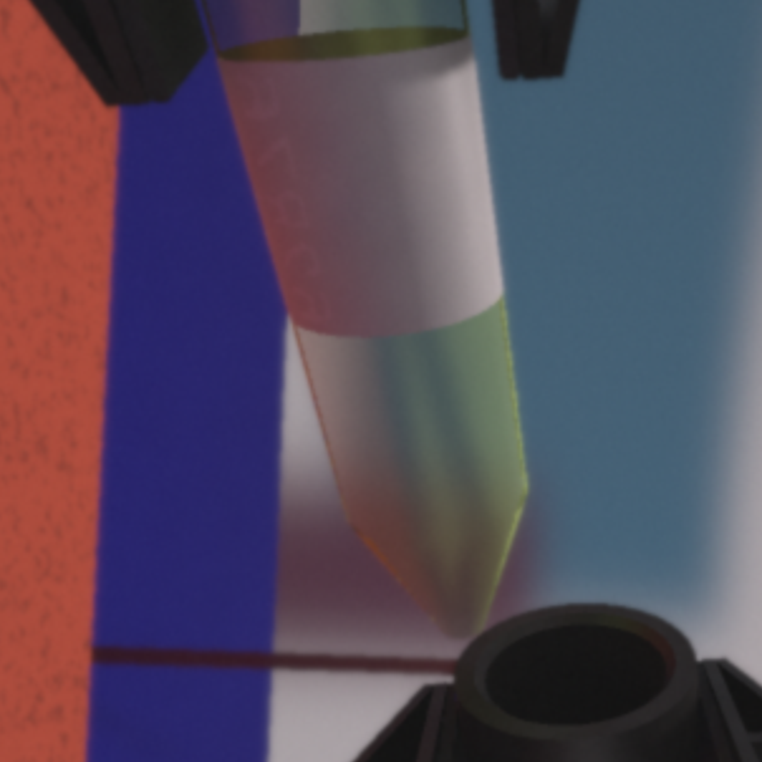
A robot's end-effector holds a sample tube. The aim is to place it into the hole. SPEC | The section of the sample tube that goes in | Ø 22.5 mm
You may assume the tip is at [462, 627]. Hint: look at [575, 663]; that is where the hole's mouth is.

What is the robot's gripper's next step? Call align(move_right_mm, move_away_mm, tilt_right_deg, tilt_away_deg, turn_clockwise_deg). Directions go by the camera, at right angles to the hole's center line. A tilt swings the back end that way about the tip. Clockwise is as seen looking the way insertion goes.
align(14.6, -6.4, 1, 6, 0)
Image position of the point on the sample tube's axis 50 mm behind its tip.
[384, 235]
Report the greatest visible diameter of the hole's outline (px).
183 px
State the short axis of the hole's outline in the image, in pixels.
101 px
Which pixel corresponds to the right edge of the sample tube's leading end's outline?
[483, 624]
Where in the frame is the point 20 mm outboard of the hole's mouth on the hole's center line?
[563, 529]
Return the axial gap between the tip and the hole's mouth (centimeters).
0.4 cm
